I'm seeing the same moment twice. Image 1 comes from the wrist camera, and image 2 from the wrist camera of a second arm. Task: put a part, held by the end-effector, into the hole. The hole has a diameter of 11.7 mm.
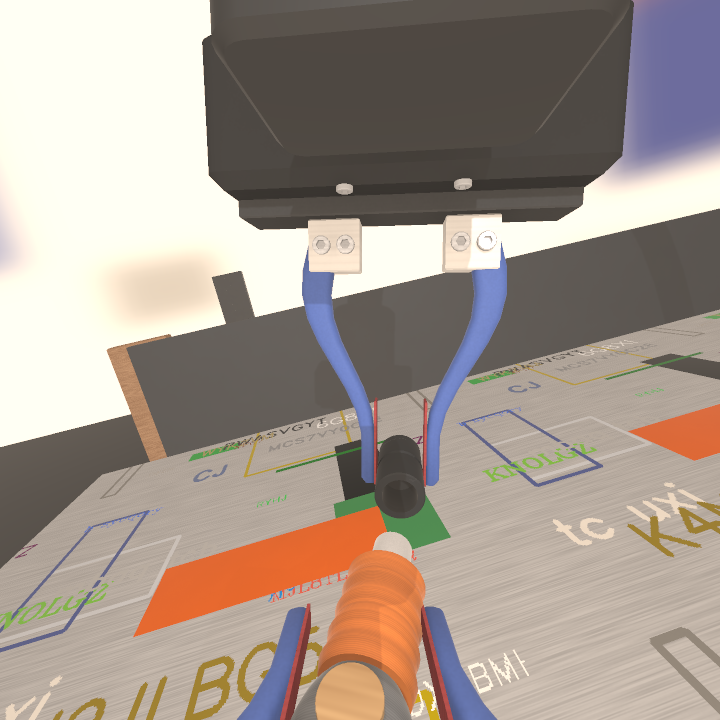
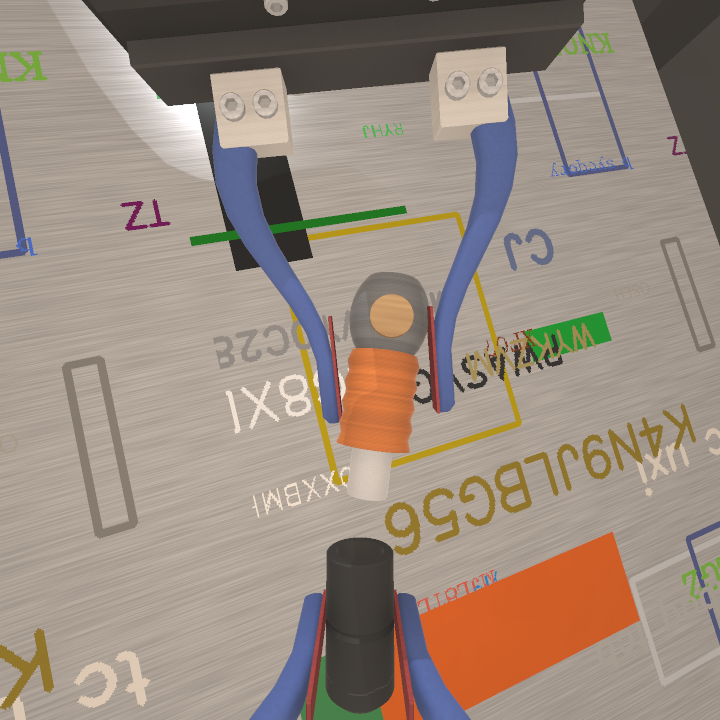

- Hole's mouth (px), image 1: [399, 496]
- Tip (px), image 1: [393, 547]
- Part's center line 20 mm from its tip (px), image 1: [381, 605]
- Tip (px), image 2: [366, 495]
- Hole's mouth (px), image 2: [360, 550]
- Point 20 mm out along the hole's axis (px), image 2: [360, 467]
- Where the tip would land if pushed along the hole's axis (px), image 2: [366, 533]
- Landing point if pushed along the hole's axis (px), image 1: [393, 525]

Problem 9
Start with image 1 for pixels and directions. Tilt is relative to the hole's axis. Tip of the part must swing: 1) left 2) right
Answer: 1

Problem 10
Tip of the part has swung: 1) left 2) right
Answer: 2

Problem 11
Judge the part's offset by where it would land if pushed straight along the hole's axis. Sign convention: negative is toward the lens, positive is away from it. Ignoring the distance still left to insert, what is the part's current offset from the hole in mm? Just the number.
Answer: 10.6

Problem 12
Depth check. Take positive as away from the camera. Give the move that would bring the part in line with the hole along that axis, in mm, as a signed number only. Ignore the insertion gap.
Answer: -10.6

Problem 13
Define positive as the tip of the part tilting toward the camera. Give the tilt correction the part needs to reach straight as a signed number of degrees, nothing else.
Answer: -2

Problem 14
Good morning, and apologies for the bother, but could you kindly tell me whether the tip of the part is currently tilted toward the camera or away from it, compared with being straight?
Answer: Toward

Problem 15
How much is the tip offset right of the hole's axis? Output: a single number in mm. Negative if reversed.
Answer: -1.9

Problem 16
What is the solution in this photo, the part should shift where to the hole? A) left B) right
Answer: B

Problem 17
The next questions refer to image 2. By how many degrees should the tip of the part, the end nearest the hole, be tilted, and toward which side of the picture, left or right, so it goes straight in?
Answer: 8° to the right
